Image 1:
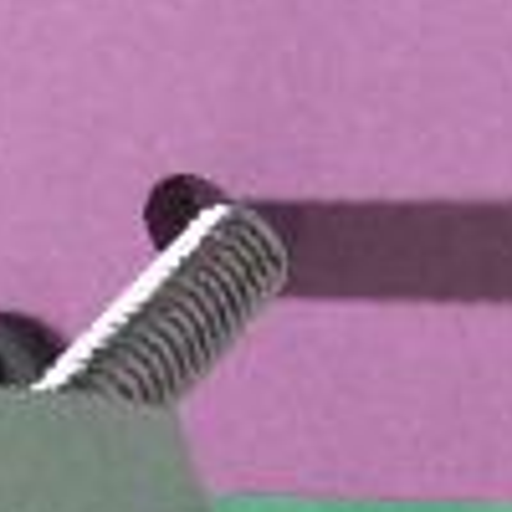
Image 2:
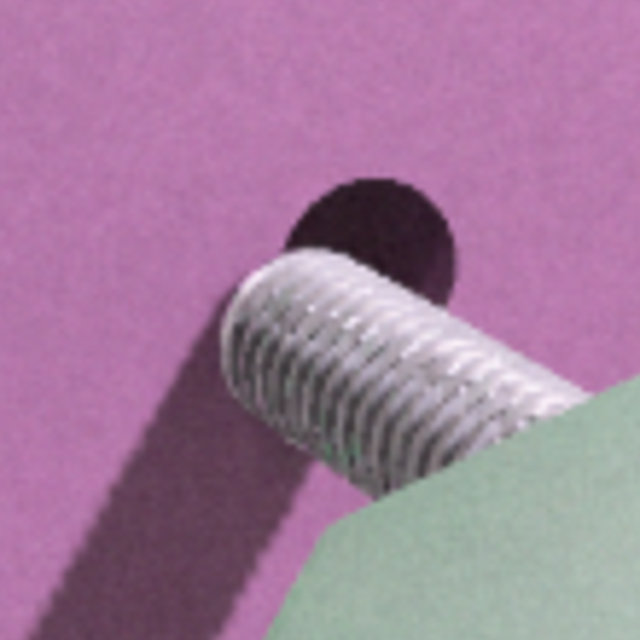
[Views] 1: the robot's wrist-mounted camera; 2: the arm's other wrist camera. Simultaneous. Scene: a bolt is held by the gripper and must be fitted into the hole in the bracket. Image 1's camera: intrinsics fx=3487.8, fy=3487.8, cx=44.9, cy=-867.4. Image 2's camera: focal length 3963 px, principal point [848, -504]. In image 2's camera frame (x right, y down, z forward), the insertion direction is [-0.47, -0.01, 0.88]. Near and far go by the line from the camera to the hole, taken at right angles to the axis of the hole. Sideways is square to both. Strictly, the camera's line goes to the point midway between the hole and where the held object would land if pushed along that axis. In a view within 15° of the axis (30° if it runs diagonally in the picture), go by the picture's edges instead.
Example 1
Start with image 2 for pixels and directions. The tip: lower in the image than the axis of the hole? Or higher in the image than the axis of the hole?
Lower
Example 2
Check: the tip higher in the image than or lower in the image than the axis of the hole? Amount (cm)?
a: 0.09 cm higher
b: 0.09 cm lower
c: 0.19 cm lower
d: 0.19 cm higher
c
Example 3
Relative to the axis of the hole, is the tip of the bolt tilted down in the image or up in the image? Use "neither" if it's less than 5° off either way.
neither
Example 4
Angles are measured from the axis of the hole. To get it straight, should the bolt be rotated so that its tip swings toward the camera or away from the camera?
Away from the camera
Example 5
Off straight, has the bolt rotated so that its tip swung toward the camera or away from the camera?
Toward the camera
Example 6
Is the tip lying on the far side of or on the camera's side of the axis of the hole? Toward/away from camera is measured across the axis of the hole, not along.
Camera's side
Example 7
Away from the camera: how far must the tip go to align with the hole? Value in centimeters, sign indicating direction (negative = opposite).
0.09
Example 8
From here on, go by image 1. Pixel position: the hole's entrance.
[195, 227]
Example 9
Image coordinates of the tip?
[242, 252]
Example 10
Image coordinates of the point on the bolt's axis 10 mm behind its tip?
[124, 378]
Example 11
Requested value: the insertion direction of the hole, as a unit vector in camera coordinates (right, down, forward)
[0.46, -0.20, 0.86]
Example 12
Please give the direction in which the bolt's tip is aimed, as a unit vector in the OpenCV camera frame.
[0.45, -0.15, 0.88]
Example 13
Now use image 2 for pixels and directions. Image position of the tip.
[298, 334]
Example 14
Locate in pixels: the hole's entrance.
[368, 272]
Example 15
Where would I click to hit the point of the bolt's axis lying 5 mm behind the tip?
[390, 392]
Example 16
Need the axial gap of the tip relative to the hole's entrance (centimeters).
0.03
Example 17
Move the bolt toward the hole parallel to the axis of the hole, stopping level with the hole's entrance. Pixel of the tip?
[294, 332]
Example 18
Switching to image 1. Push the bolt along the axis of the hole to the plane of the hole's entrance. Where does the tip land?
[245, 249]
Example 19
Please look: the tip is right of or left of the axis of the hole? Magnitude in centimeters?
0.19 cm right
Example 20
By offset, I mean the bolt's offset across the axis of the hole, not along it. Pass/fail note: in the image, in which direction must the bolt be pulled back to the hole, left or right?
Left
